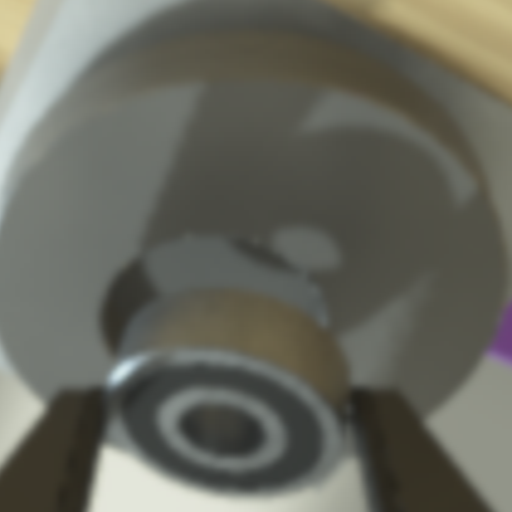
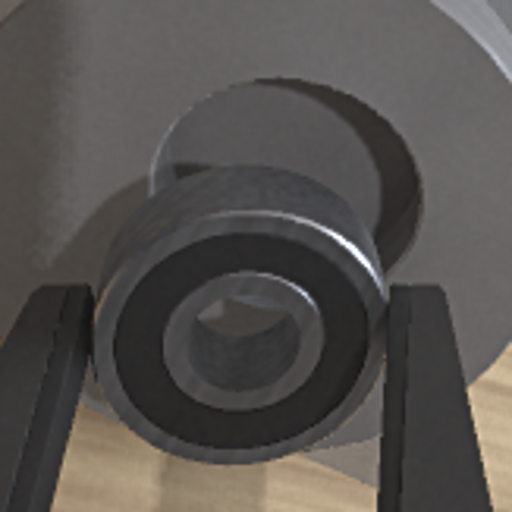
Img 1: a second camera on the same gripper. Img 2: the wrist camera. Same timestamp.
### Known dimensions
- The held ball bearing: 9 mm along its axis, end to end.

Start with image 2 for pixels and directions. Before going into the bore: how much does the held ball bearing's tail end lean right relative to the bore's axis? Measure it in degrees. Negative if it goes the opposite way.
8.7
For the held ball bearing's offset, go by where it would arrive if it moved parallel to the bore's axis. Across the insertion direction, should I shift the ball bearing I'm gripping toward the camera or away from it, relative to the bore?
I should shift it toward the camera.
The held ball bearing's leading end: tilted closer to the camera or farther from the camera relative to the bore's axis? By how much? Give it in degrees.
7.4 degrees farther
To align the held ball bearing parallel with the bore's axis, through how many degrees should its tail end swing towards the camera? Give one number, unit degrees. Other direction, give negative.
-7.4
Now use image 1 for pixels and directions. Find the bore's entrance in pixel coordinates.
x=211, y=326
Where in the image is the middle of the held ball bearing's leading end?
x=236, y=370
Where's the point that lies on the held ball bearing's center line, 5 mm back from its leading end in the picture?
x=228, y=402
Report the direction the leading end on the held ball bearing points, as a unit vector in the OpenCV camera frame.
[0.18, -0.74, 0.65]
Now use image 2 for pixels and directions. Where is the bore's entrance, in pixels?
x=286, y=199
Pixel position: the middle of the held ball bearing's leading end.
x=242, y=290
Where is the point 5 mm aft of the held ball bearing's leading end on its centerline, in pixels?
x=243, y=318
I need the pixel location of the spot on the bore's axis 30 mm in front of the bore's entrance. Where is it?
x=240, y=394
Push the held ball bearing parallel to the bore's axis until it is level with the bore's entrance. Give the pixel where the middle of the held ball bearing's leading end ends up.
x=259, y=224
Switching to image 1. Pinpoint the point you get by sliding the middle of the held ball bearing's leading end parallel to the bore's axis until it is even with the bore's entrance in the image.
x=235, y=307
